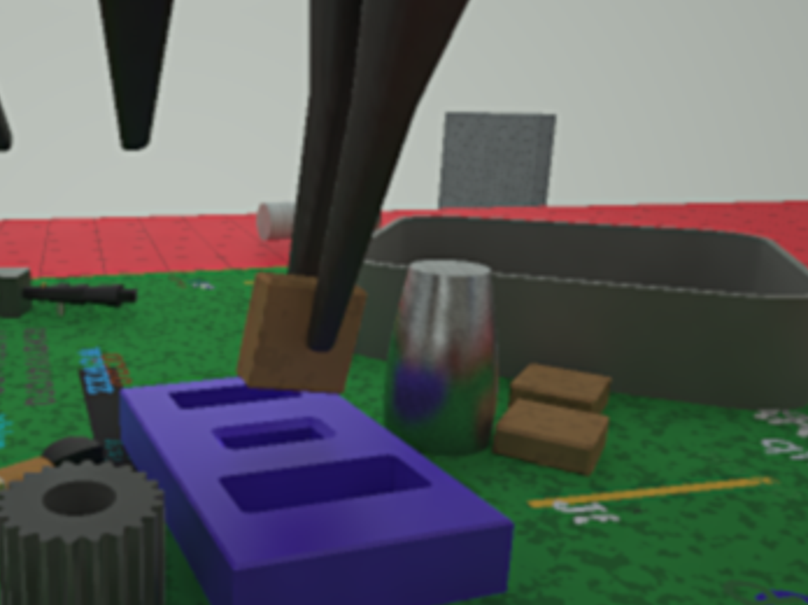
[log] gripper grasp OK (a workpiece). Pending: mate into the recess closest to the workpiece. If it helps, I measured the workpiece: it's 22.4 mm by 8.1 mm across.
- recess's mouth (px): (273, 432)
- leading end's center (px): (288, 386)
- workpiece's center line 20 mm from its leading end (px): (308, 297)
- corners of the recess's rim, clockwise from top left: (218, 430), (312, 419), (330, 434), (232, 446)
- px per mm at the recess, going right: 4.5
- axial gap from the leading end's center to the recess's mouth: 13.4 mm
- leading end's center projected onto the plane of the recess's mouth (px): (286, 443)
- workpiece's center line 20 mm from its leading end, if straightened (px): (291, 295)
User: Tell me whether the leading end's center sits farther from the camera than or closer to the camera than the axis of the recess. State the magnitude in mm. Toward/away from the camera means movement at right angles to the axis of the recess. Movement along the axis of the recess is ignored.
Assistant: closer, 5.9 mm
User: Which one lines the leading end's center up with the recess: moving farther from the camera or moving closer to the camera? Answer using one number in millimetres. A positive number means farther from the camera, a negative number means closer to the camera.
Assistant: +5.9
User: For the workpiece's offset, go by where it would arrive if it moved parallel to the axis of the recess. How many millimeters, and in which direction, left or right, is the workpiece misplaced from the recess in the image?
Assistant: 2.9 mm, right
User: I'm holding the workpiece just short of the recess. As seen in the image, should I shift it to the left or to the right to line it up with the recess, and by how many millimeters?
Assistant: To the left, 2.9 mm
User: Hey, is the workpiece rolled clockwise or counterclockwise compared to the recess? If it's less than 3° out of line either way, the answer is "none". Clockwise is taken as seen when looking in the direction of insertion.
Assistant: none
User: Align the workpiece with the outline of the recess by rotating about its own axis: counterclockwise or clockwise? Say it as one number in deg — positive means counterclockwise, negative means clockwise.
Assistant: +1
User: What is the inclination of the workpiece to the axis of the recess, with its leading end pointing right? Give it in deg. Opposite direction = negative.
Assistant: -10
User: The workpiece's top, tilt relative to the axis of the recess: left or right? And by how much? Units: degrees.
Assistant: right, 10°
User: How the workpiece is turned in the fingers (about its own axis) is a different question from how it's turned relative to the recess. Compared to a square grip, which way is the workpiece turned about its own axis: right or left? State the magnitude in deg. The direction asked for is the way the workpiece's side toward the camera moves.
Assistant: 0°
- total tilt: 10°
